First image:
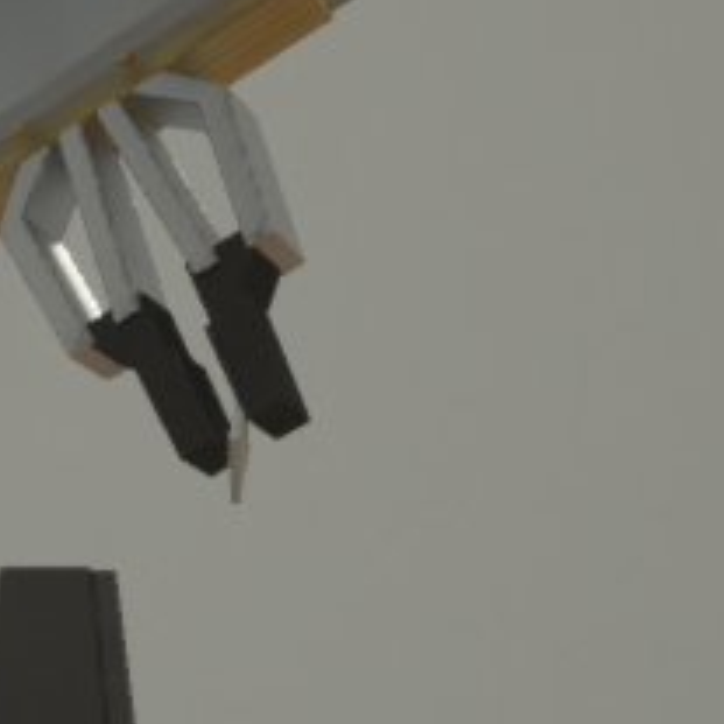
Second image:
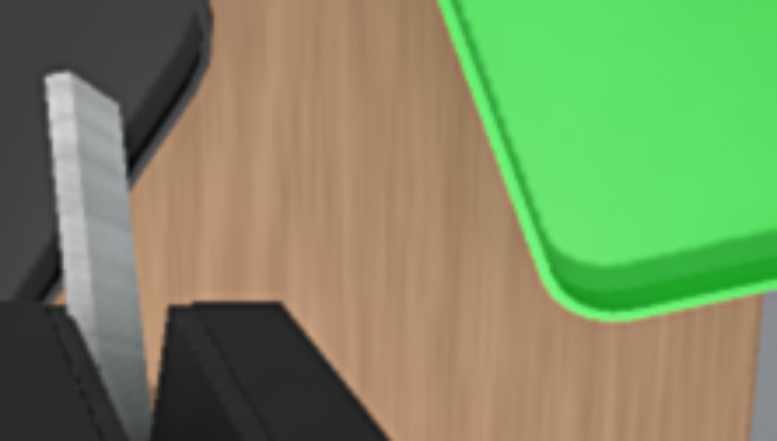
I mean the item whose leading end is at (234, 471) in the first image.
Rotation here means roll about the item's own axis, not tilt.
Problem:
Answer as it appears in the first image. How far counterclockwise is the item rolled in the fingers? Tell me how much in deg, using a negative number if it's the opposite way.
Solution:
-31
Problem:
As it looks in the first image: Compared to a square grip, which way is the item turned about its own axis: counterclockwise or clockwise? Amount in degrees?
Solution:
31° clockwise
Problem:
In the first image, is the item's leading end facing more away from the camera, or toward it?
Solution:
Toward
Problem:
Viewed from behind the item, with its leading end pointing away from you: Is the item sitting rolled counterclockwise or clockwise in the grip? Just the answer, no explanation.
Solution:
Counterclockwise
